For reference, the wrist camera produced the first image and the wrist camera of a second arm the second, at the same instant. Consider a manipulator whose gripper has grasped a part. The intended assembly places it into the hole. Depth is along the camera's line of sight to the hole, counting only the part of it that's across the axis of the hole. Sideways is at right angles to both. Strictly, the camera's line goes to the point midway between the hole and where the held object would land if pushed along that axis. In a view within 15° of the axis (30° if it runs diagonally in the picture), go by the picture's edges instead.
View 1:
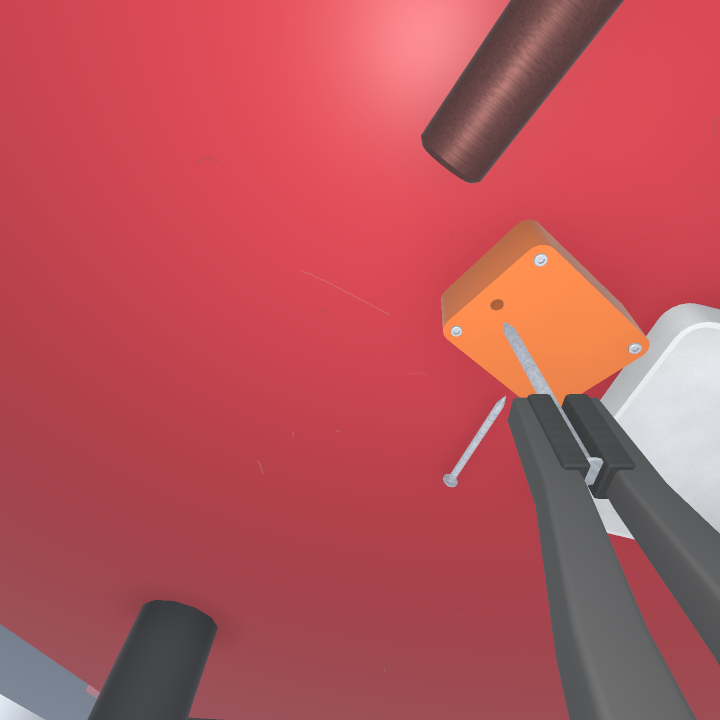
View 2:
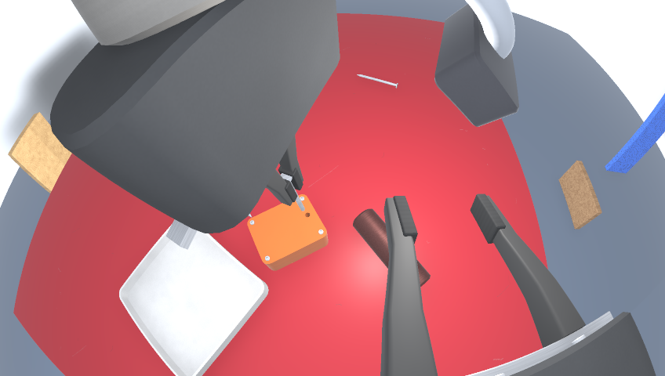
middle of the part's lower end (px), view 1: [505, 322]
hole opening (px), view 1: [497, 305]
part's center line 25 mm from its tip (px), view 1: [527, 362]
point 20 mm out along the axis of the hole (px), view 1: [504, 333]
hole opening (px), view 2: [307, 214]
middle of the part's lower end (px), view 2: [303, 211]
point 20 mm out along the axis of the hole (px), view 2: [304, 205]
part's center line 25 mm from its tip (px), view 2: [298, 201]
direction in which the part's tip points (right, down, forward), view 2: [0.07, 0.44, 0.89]
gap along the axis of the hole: 10.4 mm
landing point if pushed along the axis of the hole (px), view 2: [305, 215]
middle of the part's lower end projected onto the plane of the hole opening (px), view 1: [501, 308]

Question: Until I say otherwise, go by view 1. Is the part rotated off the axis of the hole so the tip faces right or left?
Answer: left

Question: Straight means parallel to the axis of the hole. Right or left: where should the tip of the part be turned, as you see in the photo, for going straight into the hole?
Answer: right

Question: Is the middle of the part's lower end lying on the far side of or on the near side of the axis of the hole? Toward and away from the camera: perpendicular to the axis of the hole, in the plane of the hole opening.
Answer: far side

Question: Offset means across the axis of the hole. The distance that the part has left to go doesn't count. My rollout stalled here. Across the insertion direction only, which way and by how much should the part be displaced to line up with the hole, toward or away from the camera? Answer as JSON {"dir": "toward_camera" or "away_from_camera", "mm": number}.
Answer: {"dir": "toward_camera", "mm": 2.0}

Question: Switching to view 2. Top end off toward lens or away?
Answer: toward

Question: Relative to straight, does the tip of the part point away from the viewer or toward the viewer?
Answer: away
